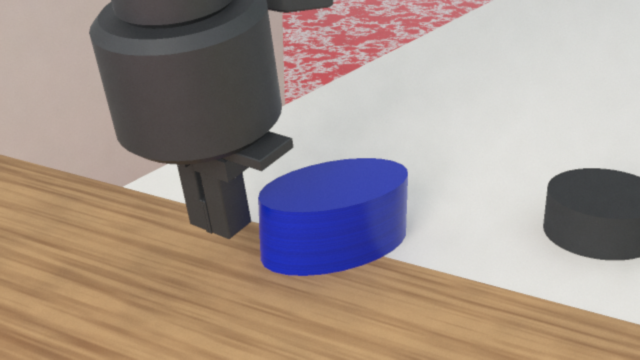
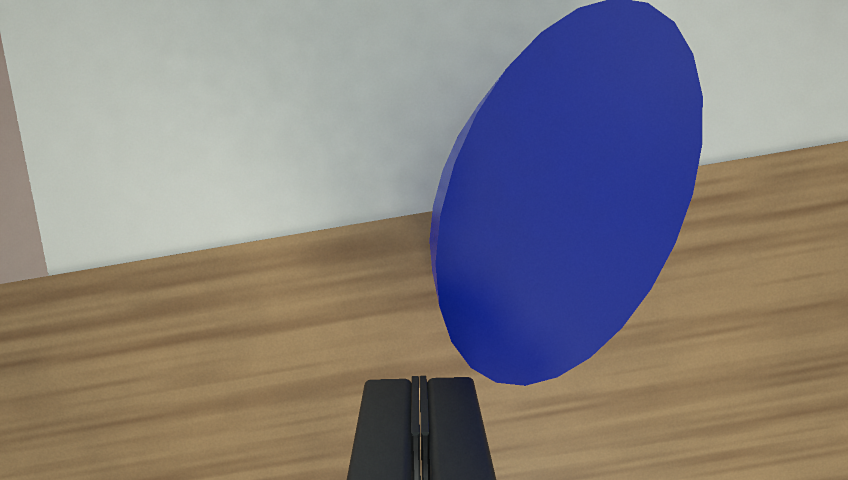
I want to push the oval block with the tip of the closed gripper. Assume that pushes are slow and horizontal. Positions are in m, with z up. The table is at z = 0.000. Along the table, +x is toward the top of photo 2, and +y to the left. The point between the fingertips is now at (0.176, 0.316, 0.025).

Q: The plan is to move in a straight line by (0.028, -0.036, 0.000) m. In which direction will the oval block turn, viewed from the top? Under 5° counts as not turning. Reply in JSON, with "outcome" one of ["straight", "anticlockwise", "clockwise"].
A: {"outcome": "anticlockwise"}
